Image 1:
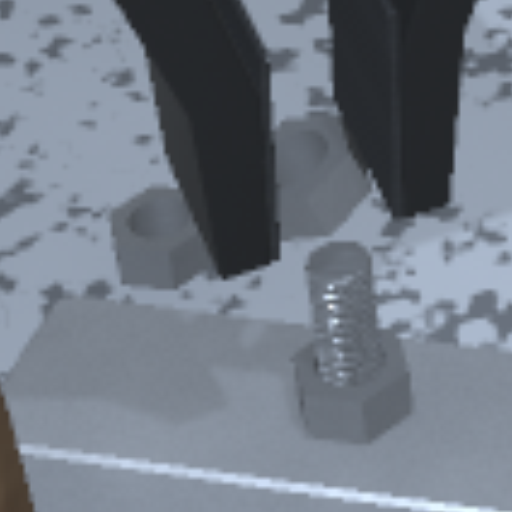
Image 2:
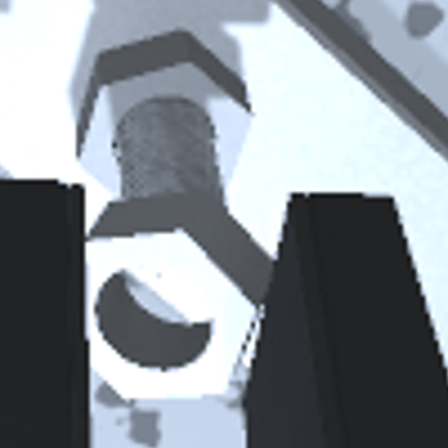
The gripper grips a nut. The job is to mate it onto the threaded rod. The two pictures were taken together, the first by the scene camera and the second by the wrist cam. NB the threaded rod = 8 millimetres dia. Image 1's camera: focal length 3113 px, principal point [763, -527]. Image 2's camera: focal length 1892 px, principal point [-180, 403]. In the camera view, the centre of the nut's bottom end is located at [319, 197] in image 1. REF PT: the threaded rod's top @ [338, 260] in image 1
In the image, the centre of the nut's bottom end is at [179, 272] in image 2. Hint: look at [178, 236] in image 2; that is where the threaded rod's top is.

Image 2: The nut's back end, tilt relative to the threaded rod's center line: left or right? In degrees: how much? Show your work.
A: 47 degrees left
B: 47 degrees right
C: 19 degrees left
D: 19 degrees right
Leading end at [179, 272]
10 mm back along its center line: [140, 341]
If it were straight, that would be at [190, 350]
The difference has a component of 48.6 px left
At about 14.9 px/mm, that's 48.6 / 14.9 = 3.3 mm
Its back end leans asin(3.3 / 10) = 19° that way, so its leading end points right
=> C

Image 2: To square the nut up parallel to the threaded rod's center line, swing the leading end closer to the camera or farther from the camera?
Closer

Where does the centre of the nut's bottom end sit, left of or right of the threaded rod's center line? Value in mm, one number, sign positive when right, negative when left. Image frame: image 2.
-0.4

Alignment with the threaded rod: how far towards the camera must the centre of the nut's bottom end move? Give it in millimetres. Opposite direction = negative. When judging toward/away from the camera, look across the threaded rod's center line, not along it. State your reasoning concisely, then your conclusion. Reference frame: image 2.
Image 2: leading end at [179, 272], threaded rod at [178, 236]
Image 1: leading end at [319, 197], threaded rod at [338, 260]
Let g be the gap along the axis, d the offset away from image 2's camera, and s the offset to the right in image 2
s ≈ -0.4 mm
In image 2 it looks 2.6 mm out along the axis: 0.52 g + 0.86 d = 2.6
In image 1 it looks 7.4 mm out along the axis: 0.78 g - 0.55 d + 0.3 s = 7.4
Solving: g = 8.3 mm, d = -2.0 mm
=> -2.0
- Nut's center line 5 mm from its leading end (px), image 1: [300, 169]
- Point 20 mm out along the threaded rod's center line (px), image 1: [321, 122]
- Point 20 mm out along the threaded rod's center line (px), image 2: [201, 386]
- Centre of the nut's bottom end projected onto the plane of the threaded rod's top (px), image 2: [170, 215]
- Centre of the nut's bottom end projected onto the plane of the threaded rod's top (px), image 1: [326, 254]
